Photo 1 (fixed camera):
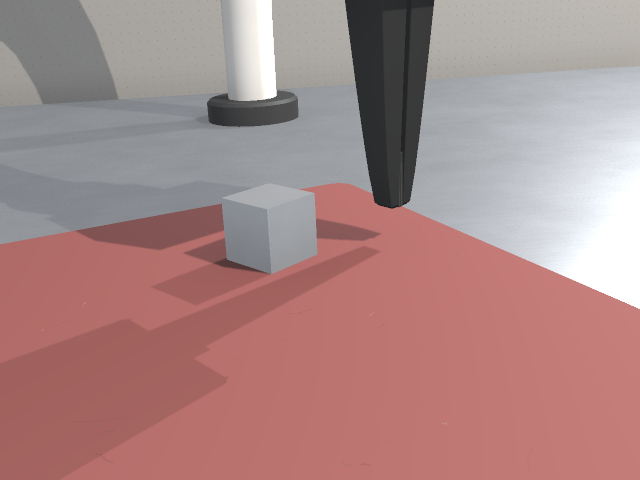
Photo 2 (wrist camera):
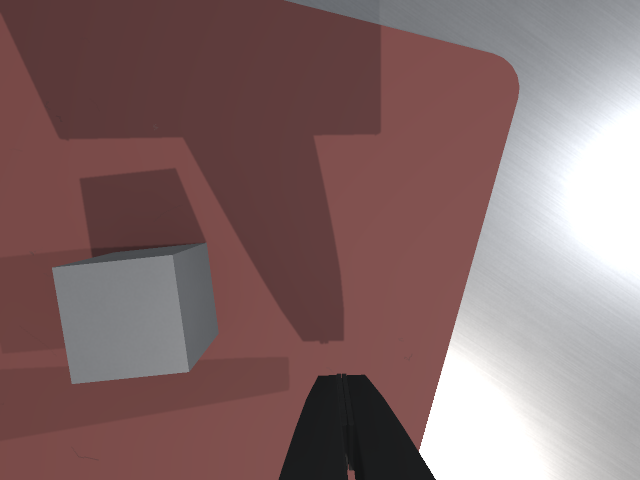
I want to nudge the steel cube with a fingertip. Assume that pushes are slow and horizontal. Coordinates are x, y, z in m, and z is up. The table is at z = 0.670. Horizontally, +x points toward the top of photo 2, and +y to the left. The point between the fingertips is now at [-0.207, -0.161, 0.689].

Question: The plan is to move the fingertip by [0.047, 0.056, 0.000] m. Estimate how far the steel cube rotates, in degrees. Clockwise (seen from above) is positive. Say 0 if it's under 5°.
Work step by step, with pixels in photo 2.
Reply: The push goes from [341, 391] to [151, 238].
In photo 2, it goes mostly left.
The center of mass is at [147, 305]. Projected to the push's height, it's at [143, 307].
The push's line passes above the center of mass.
Pushing left, above the center of mass, turns it counterclockwise.
Answer: -36

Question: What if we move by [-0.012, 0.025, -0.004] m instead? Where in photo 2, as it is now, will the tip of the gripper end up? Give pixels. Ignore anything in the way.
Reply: [261, 421]

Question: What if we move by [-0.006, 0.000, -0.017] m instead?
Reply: [338, 384]
